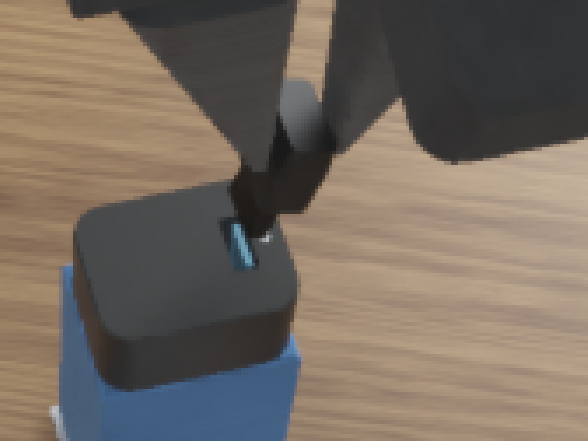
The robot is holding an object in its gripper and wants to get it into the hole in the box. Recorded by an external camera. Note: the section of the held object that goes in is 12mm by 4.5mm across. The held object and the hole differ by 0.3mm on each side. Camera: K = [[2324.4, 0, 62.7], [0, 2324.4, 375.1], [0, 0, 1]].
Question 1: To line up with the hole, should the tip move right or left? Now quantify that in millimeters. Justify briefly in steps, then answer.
Tip at (246, 213), hole at (238, 243)
Gap along the axis ≈ 11.9 mm
Pushed straight in, it lands at (241, 246)
Its miss has a component of 3.3 px right
Scale that way ≈ 5.1 px/mm
Offset = 3.3 / 5.1 = 0.6 mm
Answer: left, 0.6 mm

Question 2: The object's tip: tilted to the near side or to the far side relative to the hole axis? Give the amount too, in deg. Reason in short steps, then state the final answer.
Tip at (246, 213)
20 mm back along its center line: (284, 148)
If it were straight, that would be at (254, 154)
The difference has a component of 12.2 px to the far side
At about 4.45 px/mm, that's 12.2 / 4.45 = 2.7 mm
Its tail end leans asin(2.7 / 20) = 8° that way, so its tip points to the near side
Answer: near side, 8°

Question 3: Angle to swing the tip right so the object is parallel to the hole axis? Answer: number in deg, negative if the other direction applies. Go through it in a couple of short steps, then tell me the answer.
Tip at (246, 213)
20 mm back along its center line: (284, 148)
If it were straight, that would be at (254, 154)
The difference has a component of 28.2 px right
At about 5.42 px/mm, that's 28.2 / 5.42 = 5.2 mm
Its tail end leans asin(5.2 / 20) = 15° that way, so its tip points left
Answer: 15
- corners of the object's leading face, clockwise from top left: (227, 189), (247, 188), (265, 238), (244, 239)
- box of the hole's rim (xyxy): [217, 214, 260, 272]
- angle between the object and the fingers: 17°
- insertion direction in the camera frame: [-0.01, 0.49, 0.87]
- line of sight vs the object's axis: 44°
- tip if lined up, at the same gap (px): (243, 209)
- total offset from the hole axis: 1.0 mm
